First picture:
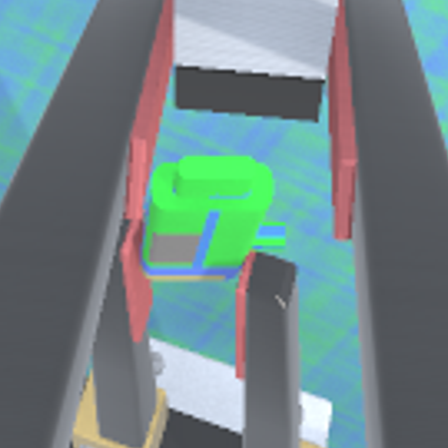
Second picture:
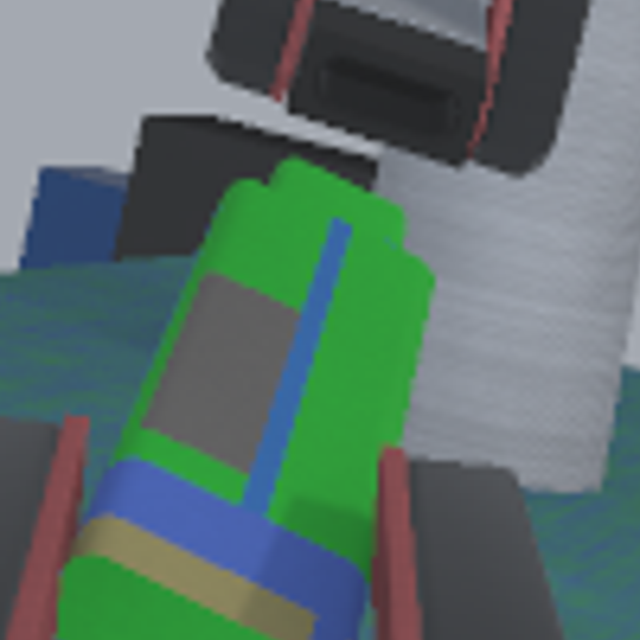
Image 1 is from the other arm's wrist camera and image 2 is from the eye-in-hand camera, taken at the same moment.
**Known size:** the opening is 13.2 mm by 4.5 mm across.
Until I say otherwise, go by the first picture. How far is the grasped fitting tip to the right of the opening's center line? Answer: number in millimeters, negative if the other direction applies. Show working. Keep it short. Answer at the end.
Tip at [217, 167], opening at [248, 80]
Gap along the axis ≈ 29.1 mm
Pushed straight in, it lands at [222, 76]
Its miss has a component of 26.7 px to the left
Scale that way ≈ 8.15 px/mm
Offset = 26.7 / 8.15 = 3.3 mm
Answer: -3.3
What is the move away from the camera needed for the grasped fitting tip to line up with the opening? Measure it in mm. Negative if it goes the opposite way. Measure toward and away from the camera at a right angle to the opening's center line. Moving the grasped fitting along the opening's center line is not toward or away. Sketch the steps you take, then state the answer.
The first picture: tip at [217, 167], opening at [248, 80]
The second picture: tip at [341, 196], opening at [387, 99]
Let g be the gap along the axis, d the offset away from the first picture's camera, and s the offset to the right in the first picture
s ≈ -3.3 mm
In the first picture it looks 11.2 mm out along the axis: 0.39 g - 0.92 d - 0.02 s = 11.2
In the second picture it looks 7.9 mm out along the axis: 0.29 g + 0.92 d + 0.25 s = 7.9
Solving: g = 29.2 mm, d = 0.3 mm
Answer: -0.3
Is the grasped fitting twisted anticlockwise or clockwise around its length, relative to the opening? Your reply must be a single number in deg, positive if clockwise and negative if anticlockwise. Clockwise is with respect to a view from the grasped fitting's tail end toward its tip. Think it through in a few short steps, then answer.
Across its tip, its midline runs from [178, 167] to [257, 167]
Matched to the opening, that would run from [178, 163] to [257, 172]
So it's rolled about 6° clockwise
Answer: 6
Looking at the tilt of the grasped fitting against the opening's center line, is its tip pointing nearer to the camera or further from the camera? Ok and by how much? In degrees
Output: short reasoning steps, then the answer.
Tip at [217, 167]
50 mm back along its center line: [195, 244]
If it were straight, that would be at [212, 286]
The difference has a component of 39.5 px further from the camera
At about 6.89 px/mm, that's 39.5 / 6.89 = 5.7 mm
Its tail end leans asin(5.7 / 50) = 7° that way, so its tip points nearer to the camera
Answer: Nearer, 7 degrees
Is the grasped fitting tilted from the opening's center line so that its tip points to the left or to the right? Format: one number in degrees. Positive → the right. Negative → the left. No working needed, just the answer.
4
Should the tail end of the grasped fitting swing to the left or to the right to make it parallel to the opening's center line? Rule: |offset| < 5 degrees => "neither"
neither
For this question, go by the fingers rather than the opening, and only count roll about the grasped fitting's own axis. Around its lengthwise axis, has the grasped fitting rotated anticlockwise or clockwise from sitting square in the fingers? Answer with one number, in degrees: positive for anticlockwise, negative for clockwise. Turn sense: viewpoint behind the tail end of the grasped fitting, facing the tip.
-18
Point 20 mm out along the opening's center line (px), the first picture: [243, 145]
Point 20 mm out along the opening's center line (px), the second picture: [383, 170]
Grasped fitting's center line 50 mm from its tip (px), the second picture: [231, 540]
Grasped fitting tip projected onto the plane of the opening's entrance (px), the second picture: [352, 89]
